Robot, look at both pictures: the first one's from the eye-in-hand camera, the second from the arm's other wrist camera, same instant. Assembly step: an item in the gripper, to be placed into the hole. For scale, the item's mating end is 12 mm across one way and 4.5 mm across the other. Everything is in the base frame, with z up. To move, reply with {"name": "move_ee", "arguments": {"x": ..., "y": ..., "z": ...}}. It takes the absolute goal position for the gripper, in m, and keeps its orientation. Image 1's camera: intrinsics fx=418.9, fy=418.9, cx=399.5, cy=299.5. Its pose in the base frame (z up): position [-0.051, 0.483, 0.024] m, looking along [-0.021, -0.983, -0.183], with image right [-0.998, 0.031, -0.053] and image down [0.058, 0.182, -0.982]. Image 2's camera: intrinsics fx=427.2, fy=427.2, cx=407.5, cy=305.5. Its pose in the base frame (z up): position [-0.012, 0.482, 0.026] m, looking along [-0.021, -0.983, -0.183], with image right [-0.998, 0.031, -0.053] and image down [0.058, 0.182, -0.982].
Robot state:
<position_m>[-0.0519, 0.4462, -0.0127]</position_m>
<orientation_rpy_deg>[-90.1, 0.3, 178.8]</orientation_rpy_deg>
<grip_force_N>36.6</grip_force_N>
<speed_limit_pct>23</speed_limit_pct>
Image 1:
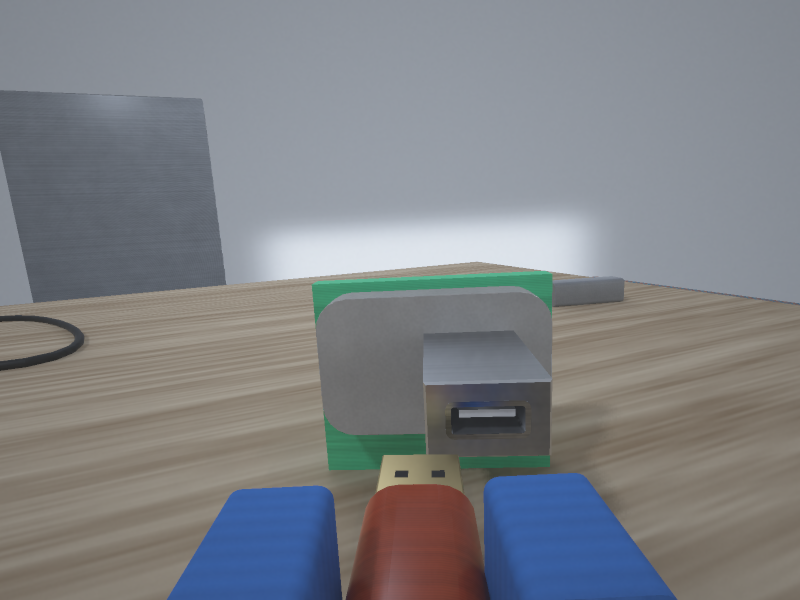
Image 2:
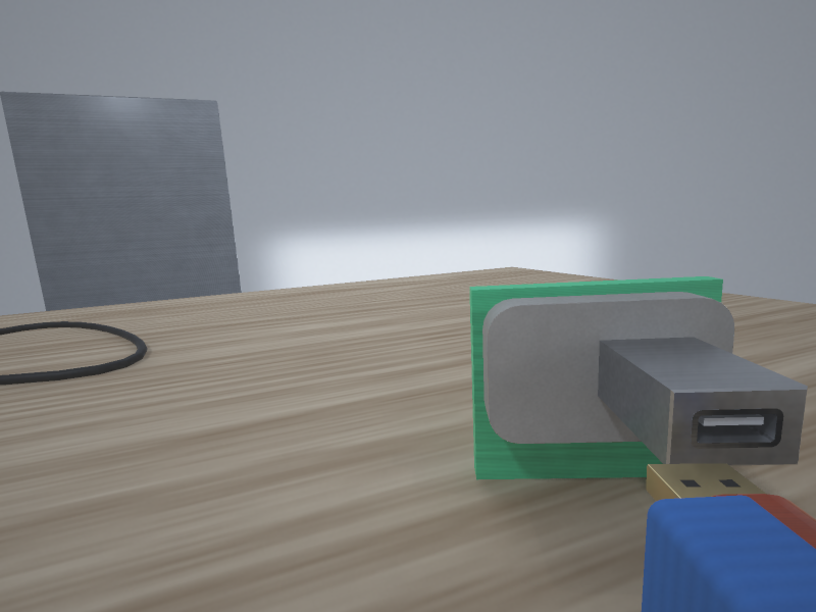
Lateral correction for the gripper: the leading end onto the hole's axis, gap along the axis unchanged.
{"name": "move_ee", "arguments": {"x": -0.0634, "y": 0.4472, "z": -0.0083}}
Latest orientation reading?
[-90.1, 0.3, 178.8]
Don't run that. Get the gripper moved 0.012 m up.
{"name": "move_ee", "arguments": {"x": -0.0519, "y": 0.4462, "z": -0.0007}}
